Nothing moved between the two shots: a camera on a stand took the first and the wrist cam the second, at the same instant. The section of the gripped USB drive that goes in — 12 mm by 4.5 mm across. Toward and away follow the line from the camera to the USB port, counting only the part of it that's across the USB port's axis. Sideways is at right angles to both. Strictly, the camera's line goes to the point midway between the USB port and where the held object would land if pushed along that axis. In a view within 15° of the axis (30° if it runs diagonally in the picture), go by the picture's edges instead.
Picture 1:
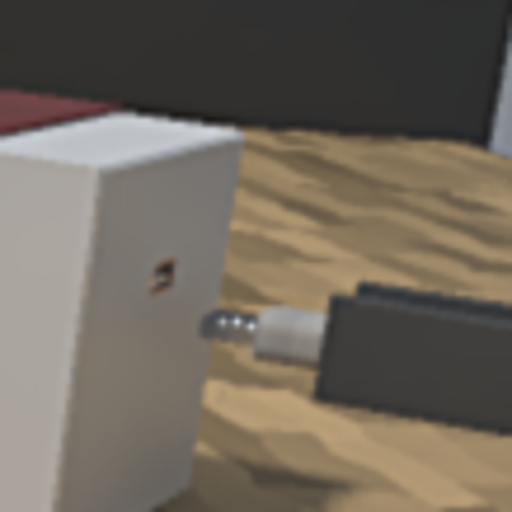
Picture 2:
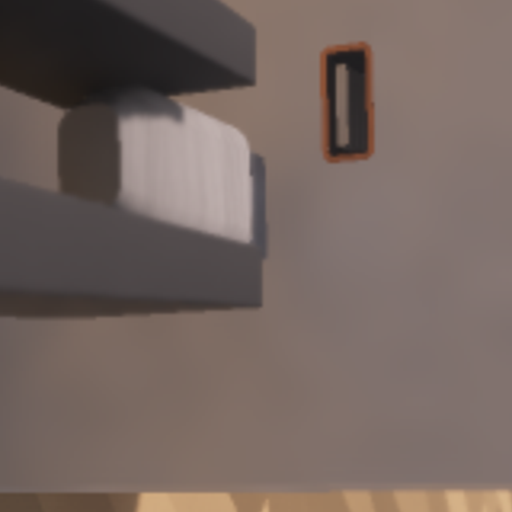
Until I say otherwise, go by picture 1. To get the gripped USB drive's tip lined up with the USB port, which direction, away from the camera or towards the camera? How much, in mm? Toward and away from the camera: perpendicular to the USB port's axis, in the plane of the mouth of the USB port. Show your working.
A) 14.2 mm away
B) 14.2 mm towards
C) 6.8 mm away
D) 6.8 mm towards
Picture 1: tip at (207, 323), USB port at (163, 276)
Picture 2: tip at (248, 209), USB port at (347, 102)
Let g be the gap along the axis, d the offset away from picture 1's camera, and s the offset downward in picture 1
s ≈ 7.8 mm
In picture 1 it looks 10.9 mm out along the axis: 0.96 g + 0.28 d = 10.9
In picture 2 it looks 16.2 mm across the axis (down is positive): 0.9 d + 0.44 s = 16.2
Solving: g = 7.2 mm, d = 14.2 mm
Answer: B
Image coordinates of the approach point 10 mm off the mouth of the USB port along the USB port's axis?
(210, 284)
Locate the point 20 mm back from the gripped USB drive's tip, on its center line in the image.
(300, 339)
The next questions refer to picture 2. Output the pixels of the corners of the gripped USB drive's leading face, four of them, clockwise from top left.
(229, 160), (265, 156), (268, 259), (232, 262)
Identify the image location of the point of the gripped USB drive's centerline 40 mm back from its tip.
(89, 158)
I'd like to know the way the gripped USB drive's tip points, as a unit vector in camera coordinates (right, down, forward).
[0.42, 0.01, 0.91]
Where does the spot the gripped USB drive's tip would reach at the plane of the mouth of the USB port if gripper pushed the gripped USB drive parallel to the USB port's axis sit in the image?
(270, 216)
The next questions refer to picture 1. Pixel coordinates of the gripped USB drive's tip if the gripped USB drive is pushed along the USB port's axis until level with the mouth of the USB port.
(174, 317)
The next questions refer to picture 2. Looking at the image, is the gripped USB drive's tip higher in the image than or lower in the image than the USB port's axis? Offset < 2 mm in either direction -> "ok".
lower
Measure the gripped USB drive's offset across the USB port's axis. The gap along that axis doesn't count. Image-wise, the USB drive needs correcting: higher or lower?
Higher
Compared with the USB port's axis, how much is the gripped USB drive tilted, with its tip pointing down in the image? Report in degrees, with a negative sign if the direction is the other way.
0
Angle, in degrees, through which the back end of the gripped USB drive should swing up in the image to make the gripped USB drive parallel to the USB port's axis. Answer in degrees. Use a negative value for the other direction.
0
